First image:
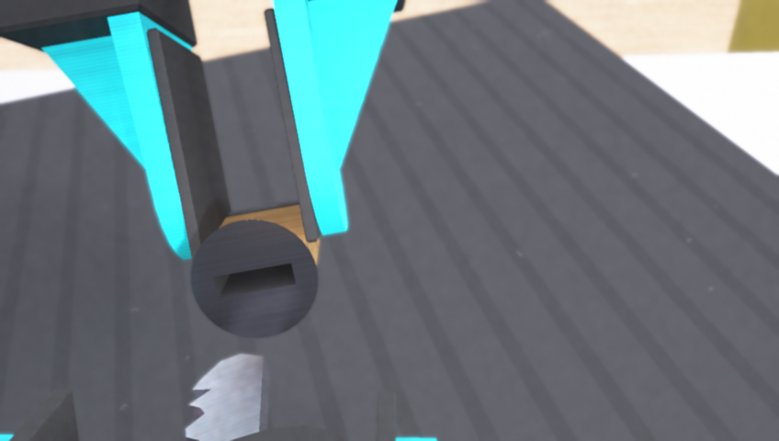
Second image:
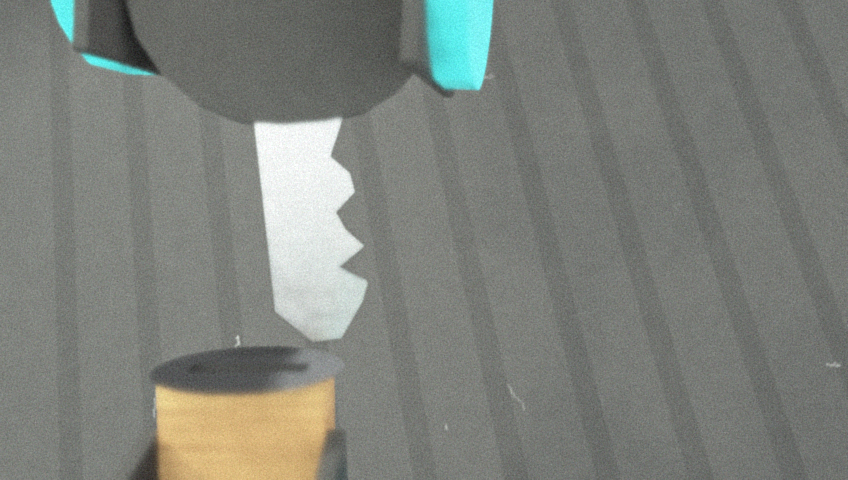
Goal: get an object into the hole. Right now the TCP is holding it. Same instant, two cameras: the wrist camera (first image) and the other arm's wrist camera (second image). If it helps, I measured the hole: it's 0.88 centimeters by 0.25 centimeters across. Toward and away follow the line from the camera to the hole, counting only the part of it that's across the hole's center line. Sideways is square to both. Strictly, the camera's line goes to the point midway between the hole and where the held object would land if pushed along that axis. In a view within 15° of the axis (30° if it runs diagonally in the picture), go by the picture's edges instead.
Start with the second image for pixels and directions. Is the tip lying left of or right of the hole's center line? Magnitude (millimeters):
right, 6.2 mm

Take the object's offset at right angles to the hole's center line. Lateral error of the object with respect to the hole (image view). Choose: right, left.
Right

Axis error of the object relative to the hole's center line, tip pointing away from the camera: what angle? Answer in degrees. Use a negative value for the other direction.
-1

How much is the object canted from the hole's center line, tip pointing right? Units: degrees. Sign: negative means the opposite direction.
+5

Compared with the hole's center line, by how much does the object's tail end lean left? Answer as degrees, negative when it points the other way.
+5

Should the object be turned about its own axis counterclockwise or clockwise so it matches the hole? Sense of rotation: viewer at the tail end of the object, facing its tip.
clockwise

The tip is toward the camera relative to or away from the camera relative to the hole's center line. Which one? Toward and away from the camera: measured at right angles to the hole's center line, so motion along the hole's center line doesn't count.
away

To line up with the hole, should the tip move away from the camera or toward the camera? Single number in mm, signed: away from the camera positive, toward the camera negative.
-8.5
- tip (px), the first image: (233, 364)
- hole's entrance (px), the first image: (254, 280)
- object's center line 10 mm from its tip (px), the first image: (227, 409)
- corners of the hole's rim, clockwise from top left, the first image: (213, 276), (291, 262), (295, 283), (218, 297)
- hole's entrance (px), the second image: (249, 368)
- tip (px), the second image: (326, 337)
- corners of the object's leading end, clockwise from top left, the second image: (312, 337), (339, 333), (341, 337), (312, 341)
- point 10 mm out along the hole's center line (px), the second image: (247, 235)
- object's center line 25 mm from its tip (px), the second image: (296, 48)
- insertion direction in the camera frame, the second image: [0.00, 1.00, 0.08]
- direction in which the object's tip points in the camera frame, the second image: [0.09, 0.99, 0.08]
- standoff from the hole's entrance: 0.3 mm
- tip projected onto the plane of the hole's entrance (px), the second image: (326, 340)
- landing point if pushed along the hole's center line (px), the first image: (234, 363)
